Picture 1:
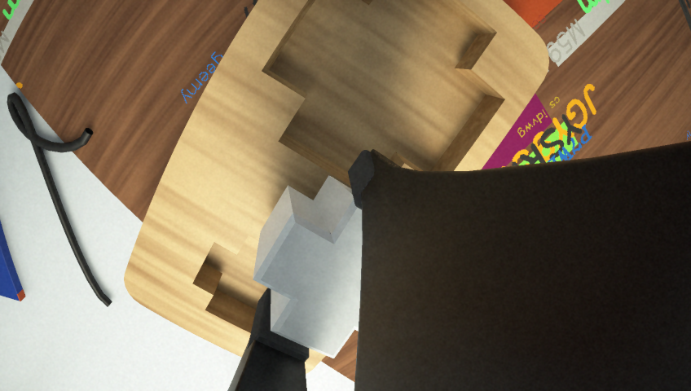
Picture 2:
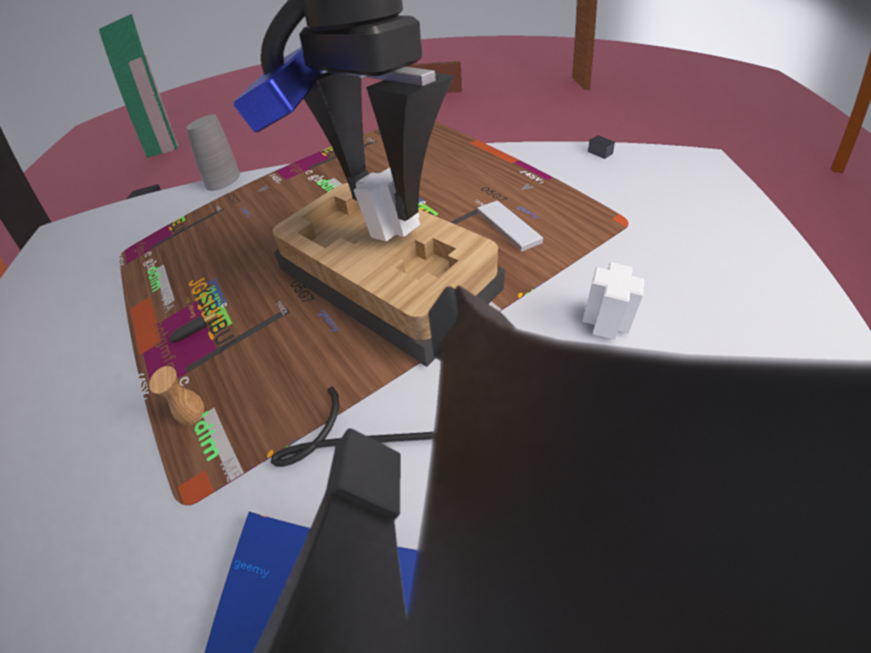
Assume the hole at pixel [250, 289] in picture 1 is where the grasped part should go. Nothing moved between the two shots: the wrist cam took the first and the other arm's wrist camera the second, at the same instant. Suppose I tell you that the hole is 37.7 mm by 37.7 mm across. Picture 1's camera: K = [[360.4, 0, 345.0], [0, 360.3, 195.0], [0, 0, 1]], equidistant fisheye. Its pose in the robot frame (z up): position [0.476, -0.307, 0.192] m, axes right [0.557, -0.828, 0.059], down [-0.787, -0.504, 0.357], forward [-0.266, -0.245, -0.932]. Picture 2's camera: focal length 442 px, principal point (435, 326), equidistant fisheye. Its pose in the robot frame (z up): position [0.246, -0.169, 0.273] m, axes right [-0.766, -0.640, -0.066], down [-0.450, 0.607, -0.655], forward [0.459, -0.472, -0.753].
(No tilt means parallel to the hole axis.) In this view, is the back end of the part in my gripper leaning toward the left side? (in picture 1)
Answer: No
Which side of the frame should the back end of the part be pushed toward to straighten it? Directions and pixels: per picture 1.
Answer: Left
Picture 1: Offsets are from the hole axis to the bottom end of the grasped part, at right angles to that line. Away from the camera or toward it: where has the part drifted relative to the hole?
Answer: Toward it
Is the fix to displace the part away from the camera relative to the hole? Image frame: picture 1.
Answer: Yes
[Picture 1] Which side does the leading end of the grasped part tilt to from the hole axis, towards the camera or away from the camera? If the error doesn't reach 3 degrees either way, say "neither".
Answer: Away
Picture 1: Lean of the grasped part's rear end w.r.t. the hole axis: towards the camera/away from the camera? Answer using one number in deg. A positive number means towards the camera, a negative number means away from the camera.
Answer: 12
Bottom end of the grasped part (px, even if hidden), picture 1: (321, 234)
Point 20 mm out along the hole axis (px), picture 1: (240, 327)
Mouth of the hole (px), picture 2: (426, 257)
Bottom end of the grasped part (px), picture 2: (396, 228)
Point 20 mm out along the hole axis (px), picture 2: (423, 233)
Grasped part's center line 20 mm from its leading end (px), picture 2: (387, 203)
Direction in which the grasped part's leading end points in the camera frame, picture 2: [0.24, 0.74, 0.63]
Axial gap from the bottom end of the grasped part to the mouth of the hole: 4.7 mm
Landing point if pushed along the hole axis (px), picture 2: (396, 233)
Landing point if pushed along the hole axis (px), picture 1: (321, 228)
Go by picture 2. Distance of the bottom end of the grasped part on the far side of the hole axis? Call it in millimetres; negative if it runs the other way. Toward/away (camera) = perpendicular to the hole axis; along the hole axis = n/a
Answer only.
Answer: 30.2
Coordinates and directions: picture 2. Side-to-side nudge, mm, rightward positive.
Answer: 17.2 mm
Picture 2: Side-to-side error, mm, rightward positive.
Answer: -17.2 mm
